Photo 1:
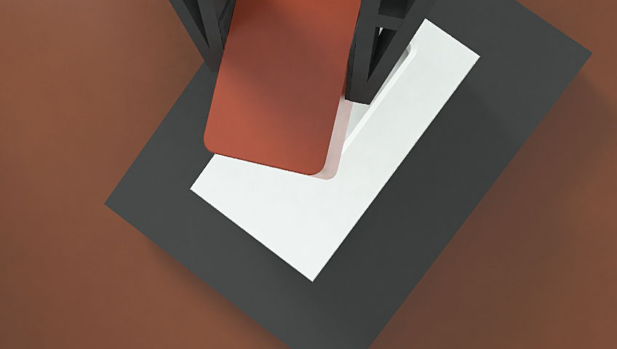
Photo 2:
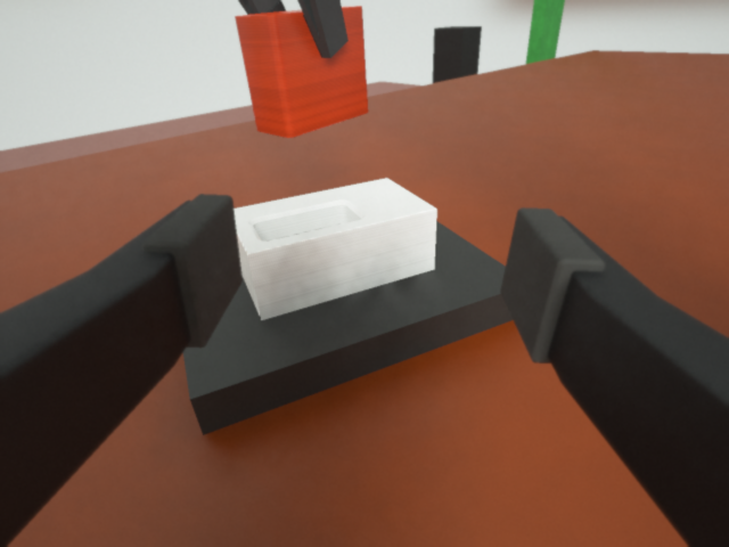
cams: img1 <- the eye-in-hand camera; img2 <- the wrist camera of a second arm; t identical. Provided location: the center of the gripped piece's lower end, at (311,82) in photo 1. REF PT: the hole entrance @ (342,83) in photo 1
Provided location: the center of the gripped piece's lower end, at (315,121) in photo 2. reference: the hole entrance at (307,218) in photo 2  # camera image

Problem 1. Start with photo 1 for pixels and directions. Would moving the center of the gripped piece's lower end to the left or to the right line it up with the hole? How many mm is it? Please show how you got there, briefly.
Lower end at (311,82), hole at (342,83)
Gap along the axis ≈ 44.3 mm
Pushed straight in, it lands at (325,103)
Its miss has a component of 17.2 px to the left
Scale that way ≈ 2.97 px/mm
Offset = 17.2 / 2.97 = 5.8 mm
=> 5.8 mm right
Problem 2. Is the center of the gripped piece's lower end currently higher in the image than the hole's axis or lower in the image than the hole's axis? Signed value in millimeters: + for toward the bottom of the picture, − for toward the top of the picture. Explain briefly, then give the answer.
Lower end at (311,82), hole at (342,83)
Gap along the axis ≈ 44.3 mm
Pushed straight in, it lands at (325,103)
Its miss has a component of 20.0 px toward the bottom of the picture
Scale that way ≈ 2.98 px/mm
Offset = 20.0 / 2.98 = 6.7 mm
=> 6.7
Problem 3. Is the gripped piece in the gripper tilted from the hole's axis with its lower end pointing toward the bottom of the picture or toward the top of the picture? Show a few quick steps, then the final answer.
Lower end at (311,82)
30 mm back along its center line: (297,53)
If it were straight, that would be at (296,58)
The difference has a component of 5.2 px toward the top of the picture
At about 4.92 px/mm, that's 5.2 / 4.92 = 1.1 mm
Its rear end leans asin(1.1 / 30) = 2° that way, so its lower end points toward the bottom of the picture
=> down
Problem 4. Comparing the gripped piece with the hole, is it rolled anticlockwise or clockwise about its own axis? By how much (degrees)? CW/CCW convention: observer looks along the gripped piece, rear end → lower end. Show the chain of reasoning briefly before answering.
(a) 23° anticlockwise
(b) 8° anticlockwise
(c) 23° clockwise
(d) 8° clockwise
Across its lower end, its midline runs from (268,73) to (355,91)
Matched to the hole, that would run from (276,56) to (348,108)
So it's rolled about 23° anticlockwise
=> a
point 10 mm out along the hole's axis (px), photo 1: (340,78)
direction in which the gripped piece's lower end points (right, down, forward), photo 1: [0.11, 0.03, 0.99]
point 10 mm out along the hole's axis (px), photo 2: (304,199)
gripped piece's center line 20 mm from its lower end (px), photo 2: (308,71)
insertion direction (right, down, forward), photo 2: [0.04, 0.85, 0.52]
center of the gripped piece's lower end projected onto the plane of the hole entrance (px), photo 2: (324,215)
